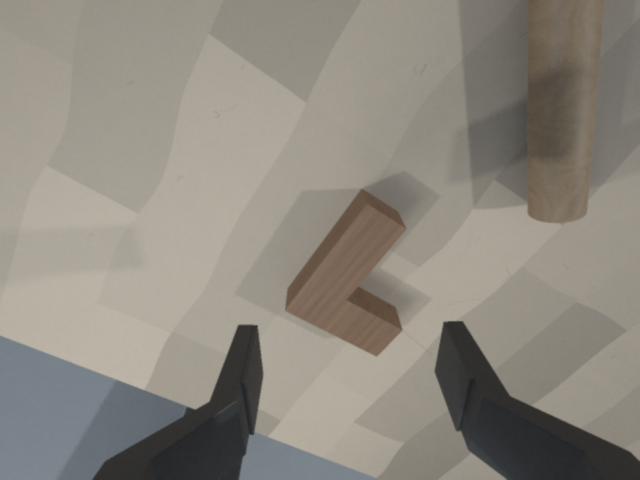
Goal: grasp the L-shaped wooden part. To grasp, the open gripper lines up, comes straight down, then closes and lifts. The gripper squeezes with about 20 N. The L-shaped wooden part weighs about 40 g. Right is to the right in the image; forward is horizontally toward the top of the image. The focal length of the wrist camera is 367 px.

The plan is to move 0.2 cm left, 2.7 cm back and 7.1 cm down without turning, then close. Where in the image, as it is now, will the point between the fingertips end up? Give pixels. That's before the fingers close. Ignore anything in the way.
(333, 292)

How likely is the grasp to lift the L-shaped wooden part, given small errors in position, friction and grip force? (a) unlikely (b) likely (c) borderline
c
